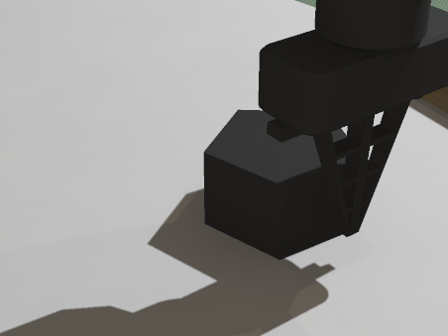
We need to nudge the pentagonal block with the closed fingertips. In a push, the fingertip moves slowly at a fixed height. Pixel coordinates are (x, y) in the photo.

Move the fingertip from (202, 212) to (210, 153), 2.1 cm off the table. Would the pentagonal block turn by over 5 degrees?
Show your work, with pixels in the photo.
In the photo, it goes mostly up.
The center of mass is at (281, 178).
The push's line passes left of the center of mass.
Pushing up, left of the center of mass, turns it clockwise.
Answer: Yes.
